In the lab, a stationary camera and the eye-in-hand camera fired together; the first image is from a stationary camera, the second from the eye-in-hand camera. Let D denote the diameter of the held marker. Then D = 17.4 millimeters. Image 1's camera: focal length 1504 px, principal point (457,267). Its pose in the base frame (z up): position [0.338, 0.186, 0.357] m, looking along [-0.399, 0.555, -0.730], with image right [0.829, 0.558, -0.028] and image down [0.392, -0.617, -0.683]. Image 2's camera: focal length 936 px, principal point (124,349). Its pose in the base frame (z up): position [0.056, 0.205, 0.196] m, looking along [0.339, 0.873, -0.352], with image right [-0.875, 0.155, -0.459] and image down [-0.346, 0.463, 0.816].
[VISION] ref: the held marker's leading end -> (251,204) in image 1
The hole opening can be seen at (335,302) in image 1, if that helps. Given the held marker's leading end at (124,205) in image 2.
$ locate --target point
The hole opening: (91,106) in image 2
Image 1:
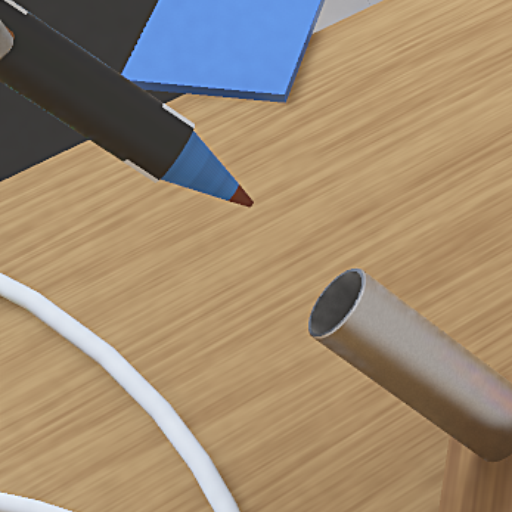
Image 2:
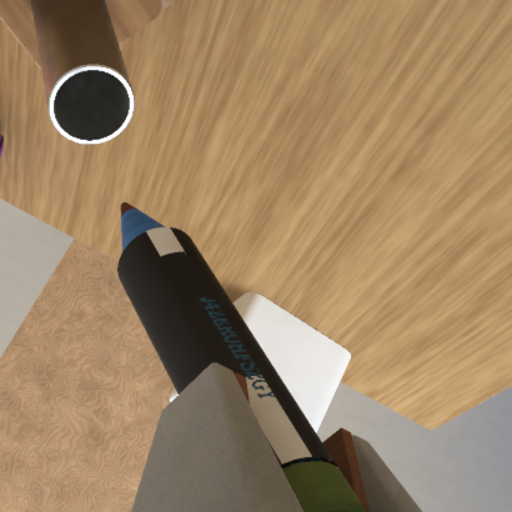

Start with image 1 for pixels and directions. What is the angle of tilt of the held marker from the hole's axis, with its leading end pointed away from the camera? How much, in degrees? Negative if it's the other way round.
-9

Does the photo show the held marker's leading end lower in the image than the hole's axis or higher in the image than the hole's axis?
higher

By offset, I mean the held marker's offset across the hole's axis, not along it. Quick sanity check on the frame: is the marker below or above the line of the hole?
Above

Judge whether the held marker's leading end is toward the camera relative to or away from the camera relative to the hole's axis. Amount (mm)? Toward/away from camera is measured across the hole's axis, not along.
away, 5.5 mm

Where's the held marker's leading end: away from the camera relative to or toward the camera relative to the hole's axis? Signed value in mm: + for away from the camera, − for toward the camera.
5.5

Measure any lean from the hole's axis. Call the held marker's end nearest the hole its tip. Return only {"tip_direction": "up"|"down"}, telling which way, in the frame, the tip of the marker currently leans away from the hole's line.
{"tip_direction": "up"}

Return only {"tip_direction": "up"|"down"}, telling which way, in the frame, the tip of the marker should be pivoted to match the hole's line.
{"tip_direction": "down"}
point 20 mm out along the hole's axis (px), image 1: (277,259)
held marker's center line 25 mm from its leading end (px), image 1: (167,148)
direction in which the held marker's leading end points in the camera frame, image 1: [0.78, 0.53, 0.33]
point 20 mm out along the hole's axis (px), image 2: (101,147)
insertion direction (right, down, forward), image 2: [-0.14, -0.67, 0.73]
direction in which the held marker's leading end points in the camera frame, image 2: [-0.30, -0.63, 0.72]
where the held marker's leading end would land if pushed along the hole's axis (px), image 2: (107,135)
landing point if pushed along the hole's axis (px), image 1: (345,274)

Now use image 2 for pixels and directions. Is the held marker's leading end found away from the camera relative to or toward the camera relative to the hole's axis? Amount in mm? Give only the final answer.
away, 8.8 mm

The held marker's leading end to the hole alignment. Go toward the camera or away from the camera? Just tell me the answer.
toward

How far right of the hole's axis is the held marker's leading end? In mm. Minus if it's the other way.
2.0

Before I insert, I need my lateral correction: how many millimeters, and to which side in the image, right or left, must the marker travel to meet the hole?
2.0 mm, left
